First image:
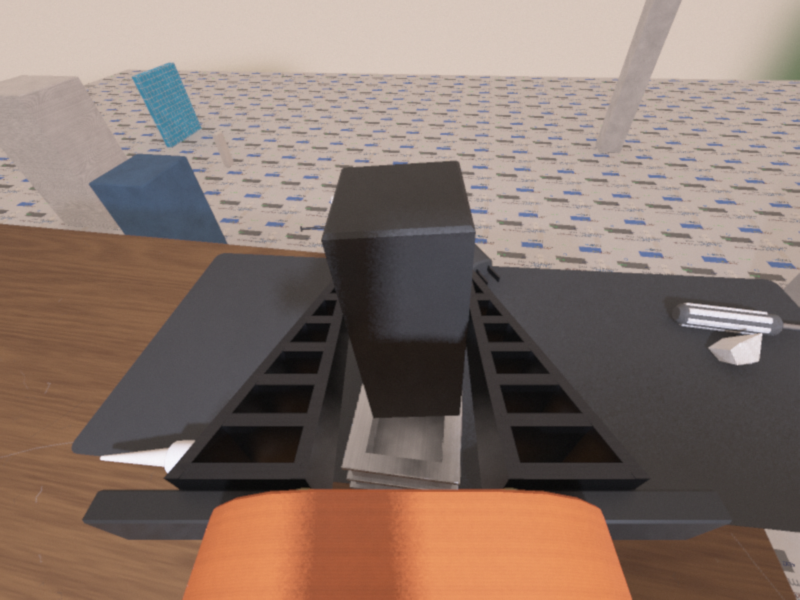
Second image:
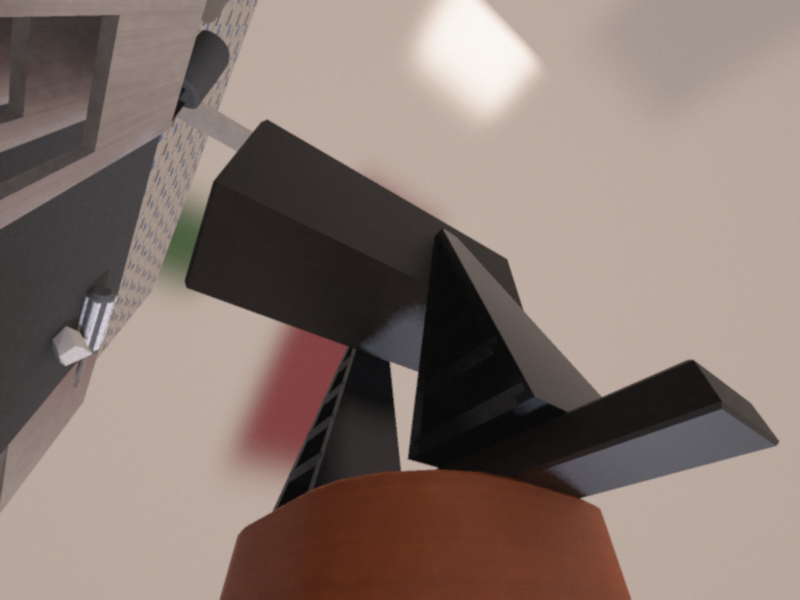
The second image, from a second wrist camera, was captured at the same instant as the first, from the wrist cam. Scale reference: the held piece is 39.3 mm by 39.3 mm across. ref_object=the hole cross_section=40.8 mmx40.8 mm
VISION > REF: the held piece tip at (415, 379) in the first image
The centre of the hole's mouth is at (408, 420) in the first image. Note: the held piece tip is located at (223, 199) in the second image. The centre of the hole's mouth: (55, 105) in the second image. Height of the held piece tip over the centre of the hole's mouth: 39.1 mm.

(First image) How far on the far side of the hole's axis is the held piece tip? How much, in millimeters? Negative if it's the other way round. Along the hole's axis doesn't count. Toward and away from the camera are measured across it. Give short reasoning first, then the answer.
The first image: tip at (415, 379), hole at (408, 420)
The second image: tip at (223, 199), hole at (55, 105)
Let g be the gap along the axis, d the offset away from the first image's camera, and s the offset to the right in the first image
s ≈ 4.6 mm
In the first image it looks 18.5 mm out along the axis: 0.42 g + 0.91 d - 0.02 s = 18.5
In the second image it looks 37.5 mm out along the axis: 0.91 g + 0.32 d + 0.26 s = 37.5
Solving: g = 39.0 mm, d = 2.4 mm
Answer: 2.4
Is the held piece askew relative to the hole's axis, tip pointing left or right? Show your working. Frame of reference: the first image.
Tip at (415, 379)
50 mm back along its center line: (409, 312)
If it were straight, that would be at (414, 312)
The difference has a component of 5.1 px left
At about 2.54 px/mm, that's 5.1 / 2.54 = 2.0 mm
Its back end leans asin(2.0 / 50) = 2° that way, so its tip points right
Answer: Right
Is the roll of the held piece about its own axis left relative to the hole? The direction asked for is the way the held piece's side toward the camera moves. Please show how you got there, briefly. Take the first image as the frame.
Across its tip, its midline runs from (378, 381) to (453, 378)
Matched to the hole, that would run from (379, 376) to (453, 383)
So it's rolled about 8° right
Answer: No
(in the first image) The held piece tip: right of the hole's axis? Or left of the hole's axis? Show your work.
Tip at (415, 379), hole at (408, 420)
Gap along the axis ≈ 39.1 mm
Pushed straight in, it lands at (416, 416)
Its miss has a component of 8.0 px right
Scale that way ≈ 1.76 px/mm
Offset = 8.0 / 1.76 = 4.5 mm
Answer: Right
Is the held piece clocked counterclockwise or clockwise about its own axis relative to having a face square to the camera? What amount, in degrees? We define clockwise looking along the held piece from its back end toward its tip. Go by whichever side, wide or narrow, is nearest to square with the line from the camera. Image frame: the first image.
Clockwise, 4 degrees
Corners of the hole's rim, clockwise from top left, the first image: (379, 384), (446, 391), (442, 462), (365, 452)
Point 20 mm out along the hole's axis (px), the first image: (407, 403)
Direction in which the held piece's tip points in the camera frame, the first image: [0.07, 0.71, 0.70]
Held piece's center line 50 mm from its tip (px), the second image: (372, 269)
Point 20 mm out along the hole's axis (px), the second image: (149, 153)
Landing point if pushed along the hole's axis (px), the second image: (61, 118)
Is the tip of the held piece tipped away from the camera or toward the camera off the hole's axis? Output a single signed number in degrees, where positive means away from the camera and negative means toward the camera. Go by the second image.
1
